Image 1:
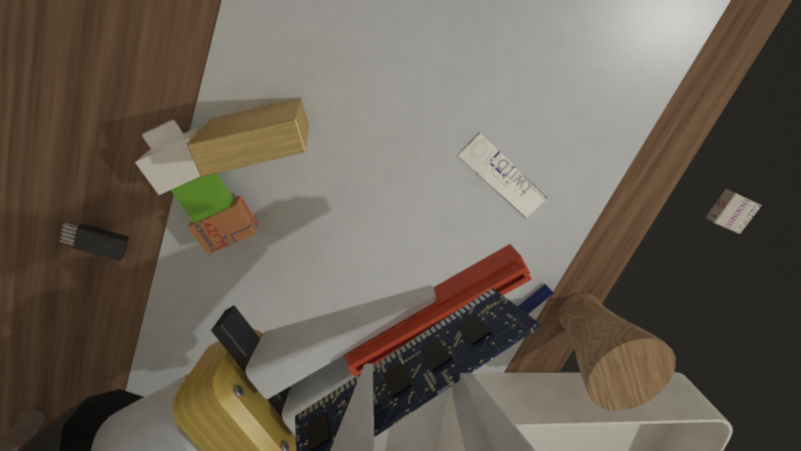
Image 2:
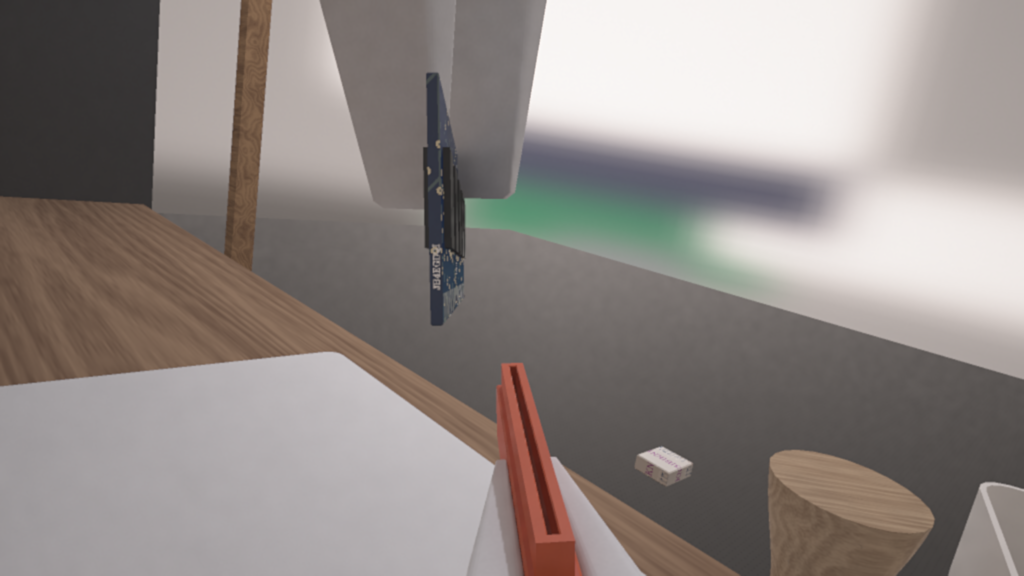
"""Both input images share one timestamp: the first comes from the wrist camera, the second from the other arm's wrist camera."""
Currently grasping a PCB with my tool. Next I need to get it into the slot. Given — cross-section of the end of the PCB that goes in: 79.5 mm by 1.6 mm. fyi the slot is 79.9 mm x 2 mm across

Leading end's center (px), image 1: [397, 351]
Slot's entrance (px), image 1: [438, 323]
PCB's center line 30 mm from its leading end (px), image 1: [421, 399]
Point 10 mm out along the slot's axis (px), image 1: [442, 336]
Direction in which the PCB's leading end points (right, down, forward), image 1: [-0.24, -0.19, 0.95]
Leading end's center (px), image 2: [453, 307]
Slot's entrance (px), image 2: [527, 425]
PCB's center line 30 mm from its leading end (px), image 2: [450, 150]
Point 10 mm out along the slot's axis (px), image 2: [526, 383]
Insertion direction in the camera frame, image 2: [0.01, 0.98, 0.21]
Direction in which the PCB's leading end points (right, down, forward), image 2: [0.01, 1.00, 0.02]
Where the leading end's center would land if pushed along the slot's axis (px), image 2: [457, 456]
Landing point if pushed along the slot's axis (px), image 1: [392, 310]
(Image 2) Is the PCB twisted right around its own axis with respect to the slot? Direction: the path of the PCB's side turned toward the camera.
No
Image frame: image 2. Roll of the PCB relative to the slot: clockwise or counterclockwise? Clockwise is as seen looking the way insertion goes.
Clockwise
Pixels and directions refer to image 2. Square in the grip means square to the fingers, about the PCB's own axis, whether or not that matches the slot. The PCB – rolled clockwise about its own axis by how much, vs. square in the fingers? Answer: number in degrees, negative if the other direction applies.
-30
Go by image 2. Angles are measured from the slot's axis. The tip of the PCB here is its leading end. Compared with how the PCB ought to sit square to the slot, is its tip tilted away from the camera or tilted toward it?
Toward it
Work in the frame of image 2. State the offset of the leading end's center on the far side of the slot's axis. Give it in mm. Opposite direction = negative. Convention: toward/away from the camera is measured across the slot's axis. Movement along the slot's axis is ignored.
-14
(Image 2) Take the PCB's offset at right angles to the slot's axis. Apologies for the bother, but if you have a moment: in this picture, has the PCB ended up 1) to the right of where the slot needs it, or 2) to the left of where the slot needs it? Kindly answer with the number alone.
2
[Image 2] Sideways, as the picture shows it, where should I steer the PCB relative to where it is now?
Further right
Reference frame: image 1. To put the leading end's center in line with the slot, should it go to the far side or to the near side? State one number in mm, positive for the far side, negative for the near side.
10
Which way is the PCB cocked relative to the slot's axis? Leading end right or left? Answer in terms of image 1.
Left
